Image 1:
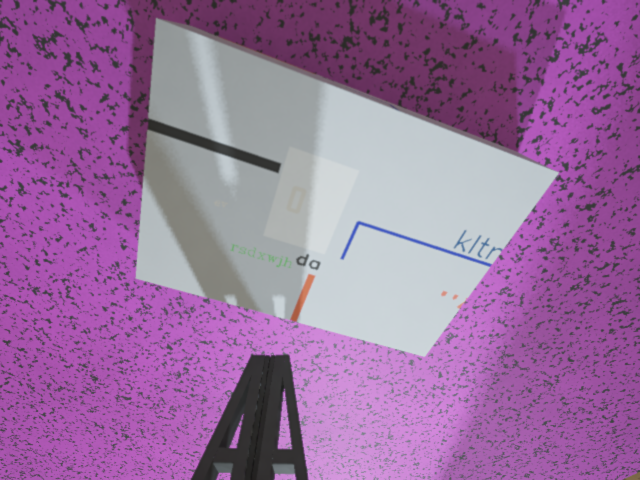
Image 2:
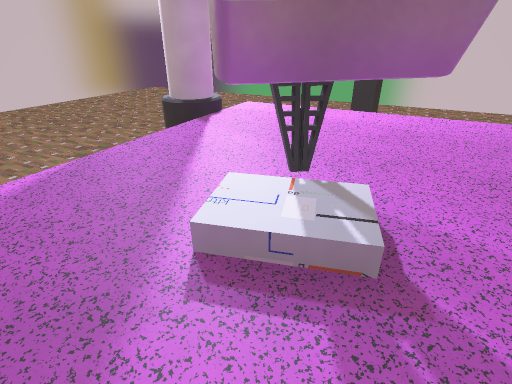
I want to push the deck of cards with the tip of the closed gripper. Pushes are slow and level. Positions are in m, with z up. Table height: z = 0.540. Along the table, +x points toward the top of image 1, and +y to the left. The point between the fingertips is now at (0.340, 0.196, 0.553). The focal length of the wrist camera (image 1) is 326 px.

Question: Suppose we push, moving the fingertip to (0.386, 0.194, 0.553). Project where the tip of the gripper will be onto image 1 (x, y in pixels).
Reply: (269, 239)

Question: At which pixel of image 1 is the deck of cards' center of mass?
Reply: (325, 216)

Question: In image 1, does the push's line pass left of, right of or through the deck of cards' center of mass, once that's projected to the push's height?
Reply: Left of it

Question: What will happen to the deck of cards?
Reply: It slides, and turns clockwise by about 15° (seen from above).

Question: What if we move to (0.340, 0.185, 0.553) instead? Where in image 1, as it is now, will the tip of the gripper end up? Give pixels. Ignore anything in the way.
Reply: (305, 360)

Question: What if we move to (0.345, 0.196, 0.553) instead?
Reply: (270, 349)

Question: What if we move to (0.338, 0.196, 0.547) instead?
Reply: (274, 348)

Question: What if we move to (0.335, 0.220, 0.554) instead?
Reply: (201, 369)
